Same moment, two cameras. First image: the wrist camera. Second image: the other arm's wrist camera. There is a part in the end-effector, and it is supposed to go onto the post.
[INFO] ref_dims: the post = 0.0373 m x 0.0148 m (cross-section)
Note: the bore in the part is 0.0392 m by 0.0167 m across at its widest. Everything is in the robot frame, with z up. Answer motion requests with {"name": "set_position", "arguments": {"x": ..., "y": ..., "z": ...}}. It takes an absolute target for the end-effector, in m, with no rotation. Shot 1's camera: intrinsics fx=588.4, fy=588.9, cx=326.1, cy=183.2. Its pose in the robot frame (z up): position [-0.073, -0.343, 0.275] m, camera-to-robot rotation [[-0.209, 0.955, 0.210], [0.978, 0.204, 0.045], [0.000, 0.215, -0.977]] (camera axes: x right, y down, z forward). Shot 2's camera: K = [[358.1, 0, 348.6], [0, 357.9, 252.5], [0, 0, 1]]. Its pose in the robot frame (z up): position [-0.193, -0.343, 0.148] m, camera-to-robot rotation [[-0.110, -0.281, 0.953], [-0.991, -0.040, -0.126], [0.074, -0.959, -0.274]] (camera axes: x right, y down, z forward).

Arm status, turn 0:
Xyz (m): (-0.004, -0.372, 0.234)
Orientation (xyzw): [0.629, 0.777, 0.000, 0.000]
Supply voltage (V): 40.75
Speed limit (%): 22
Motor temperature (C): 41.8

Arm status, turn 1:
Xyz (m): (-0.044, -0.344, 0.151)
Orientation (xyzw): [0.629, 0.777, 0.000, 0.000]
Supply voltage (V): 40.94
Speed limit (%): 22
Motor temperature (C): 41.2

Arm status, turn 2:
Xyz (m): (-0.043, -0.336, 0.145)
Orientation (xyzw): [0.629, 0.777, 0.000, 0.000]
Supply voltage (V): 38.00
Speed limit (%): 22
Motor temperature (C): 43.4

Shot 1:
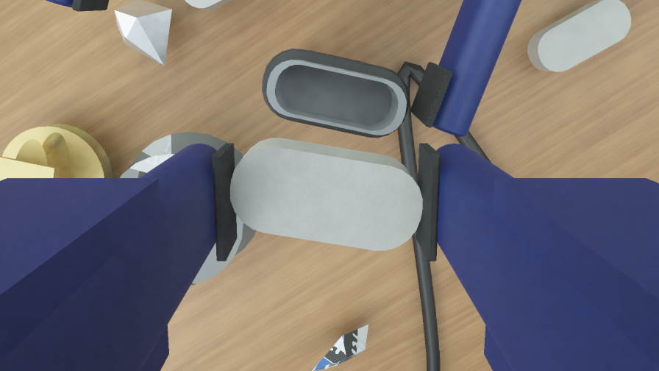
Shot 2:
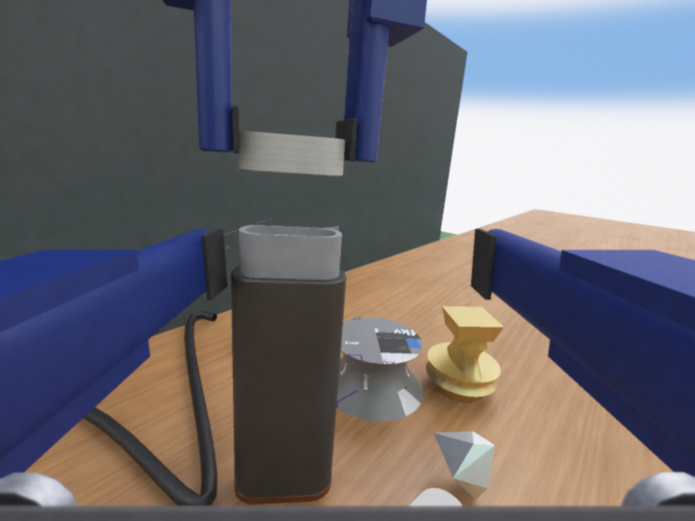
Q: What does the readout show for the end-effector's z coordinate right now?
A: 0.145
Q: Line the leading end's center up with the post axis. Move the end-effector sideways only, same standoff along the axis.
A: {"name": "set_position", "arguments": {"x": -0.062, "y": -0.337, "z": 0.145}}
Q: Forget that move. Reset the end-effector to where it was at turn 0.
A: {"name": "set_position", "arguments": {"x": -0.004, "y": -0.372, "z": 0.234}}
